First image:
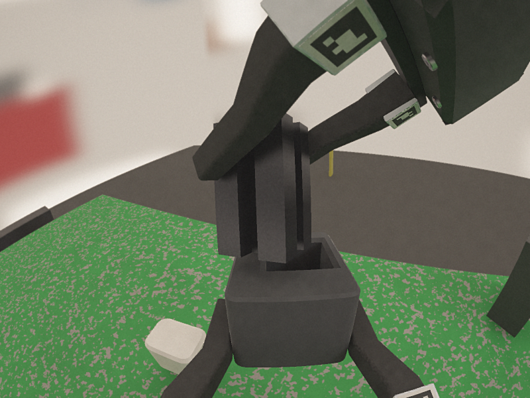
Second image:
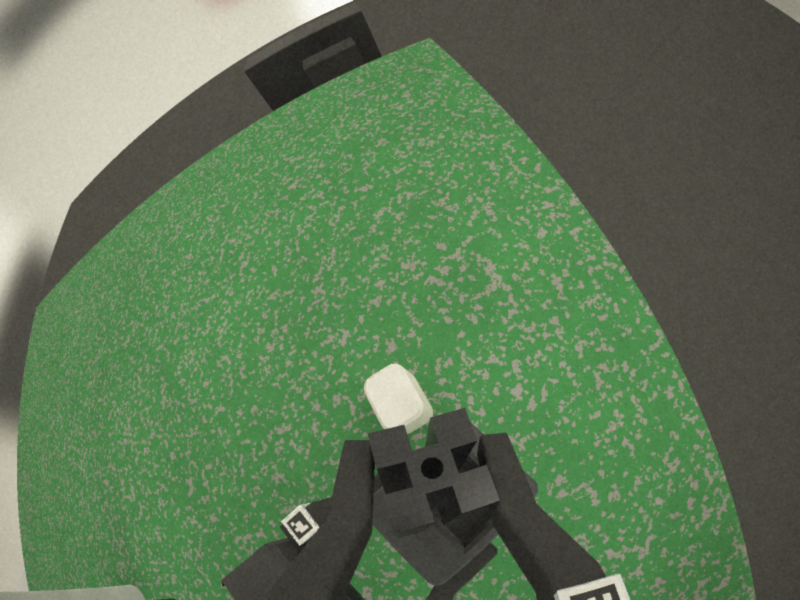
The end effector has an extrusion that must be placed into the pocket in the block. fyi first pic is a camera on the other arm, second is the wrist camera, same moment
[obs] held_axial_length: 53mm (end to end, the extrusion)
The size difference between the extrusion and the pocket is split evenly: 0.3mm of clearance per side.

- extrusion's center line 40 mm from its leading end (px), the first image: (264, 155)
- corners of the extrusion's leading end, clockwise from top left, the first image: (218, 254), (254, 239), (311, 244), (285, 263)
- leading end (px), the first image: (267, 249)
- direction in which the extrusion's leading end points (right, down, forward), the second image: [0.02, 0.62, 0.78]
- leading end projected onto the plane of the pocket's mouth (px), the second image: (425, 495)
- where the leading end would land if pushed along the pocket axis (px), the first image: (267, 263)
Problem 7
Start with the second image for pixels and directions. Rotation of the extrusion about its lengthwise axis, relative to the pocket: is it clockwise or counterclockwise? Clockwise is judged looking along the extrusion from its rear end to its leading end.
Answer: clockwise
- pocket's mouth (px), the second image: (465, 500)
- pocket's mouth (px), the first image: (296, 252)
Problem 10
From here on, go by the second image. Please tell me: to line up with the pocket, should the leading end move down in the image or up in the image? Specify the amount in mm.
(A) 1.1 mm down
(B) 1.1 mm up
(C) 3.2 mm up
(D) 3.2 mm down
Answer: D
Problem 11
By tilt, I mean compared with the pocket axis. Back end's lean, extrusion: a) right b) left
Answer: a
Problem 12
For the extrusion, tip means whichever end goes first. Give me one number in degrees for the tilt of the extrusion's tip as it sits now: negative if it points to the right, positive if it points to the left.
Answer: +7°
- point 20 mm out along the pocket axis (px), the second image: (466, 501)
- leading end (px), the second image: (423, 495)
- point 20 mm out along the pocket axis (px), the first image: (297, 212)
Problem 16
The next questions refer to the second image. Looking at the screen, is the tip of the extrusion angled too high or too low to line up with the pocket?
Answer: Too low
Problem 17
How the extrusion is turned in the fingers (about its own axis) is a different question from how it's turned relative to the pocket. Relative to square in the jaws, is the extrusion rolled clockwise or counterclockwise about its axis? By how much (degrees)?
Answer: counterclockwise, 14°
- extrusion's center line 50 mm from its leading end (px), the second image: (431, 470)
